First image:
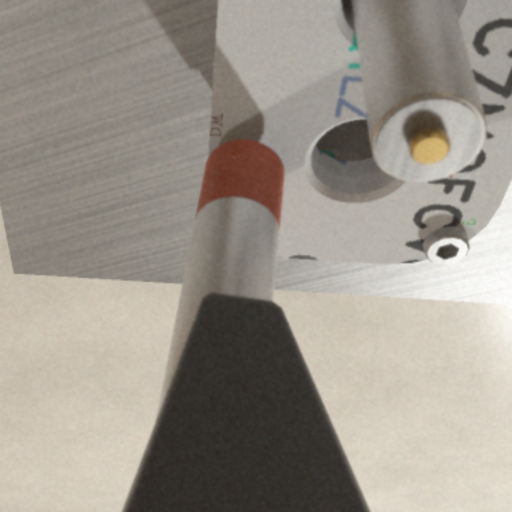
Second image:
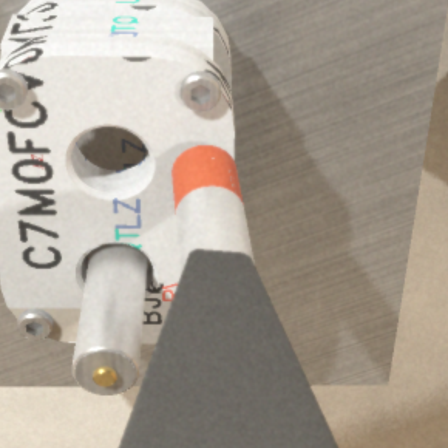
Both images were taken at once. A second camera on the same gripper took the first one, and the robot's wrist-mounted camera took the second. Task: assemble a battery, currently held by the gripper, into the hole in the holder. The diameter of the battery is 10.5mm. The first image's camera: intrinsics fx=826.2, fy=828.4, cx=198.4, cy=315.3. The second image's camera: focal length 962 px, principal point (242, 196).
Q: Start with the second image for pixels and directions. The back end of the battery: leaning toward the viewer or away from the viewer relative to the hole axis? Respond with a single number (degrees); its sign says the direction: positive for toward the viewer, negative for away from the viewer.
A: -1.9
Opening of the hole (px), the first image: (359, 162)
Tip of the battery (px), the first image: (245, 170)
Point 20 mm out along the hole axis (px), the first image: (372, 274)
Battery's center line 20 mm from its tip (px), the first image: (229, 279)
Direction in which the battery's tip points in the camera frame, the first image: [0.13, -0.74, 0.66]
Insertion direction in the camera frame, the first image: [0.05, -0.78, 0.63]
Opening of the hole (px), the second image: (110, 163)
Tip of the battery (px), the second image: (203, 170)
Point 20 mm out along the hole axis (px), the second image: (99, 236)
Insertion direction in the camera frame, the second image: [-0.03, -0.56, 0.83]
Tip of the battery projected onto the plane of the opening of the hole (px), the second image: (203, 162)
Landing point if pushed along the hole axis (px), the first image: (245, 157)
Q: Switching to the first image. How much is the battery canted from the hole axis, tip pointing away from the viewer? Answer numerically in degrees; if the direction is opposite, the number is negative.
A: 3.1
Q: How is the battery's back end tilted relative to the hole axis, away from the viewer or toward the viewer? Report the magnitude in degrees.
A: Toward, 3.1°
